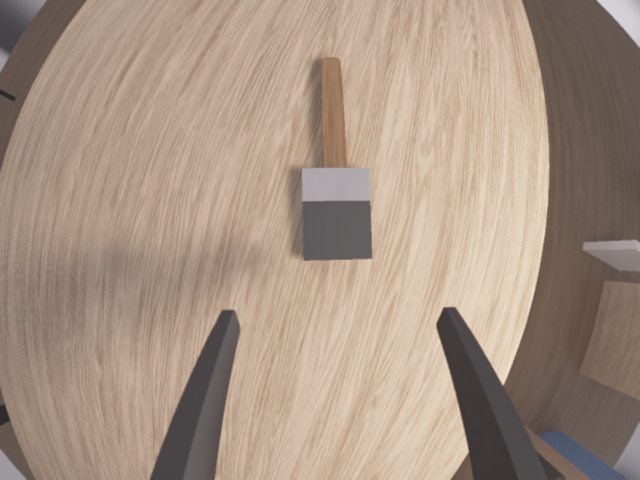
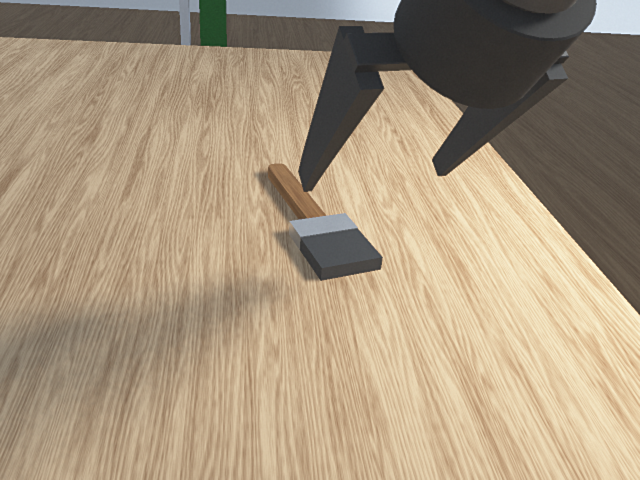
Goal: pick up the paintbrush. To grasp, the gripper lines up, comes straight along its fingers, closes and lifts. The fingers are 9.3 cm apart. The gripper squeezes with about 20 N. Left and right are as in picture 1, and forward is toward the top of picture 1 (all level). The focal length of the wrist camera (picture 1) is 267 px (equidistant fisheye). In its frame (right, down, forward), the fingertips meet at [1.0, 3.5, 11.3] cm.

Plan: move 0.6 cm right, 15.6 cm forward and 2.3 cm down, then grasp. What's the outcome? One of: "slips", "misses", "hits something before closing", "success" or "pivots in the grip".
misses

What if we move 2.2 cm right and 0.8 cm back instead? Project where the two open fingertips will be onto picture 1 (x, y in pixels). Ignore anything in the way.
[287, 336] and [476, 325]

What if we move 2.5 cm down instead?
[251, 307] and [420, 305]

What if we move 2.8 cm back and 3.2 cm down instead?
[256, 350] and [413, 347]

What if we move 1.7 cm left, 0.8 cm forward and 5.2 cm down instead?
[235, 285] and [380, 286]
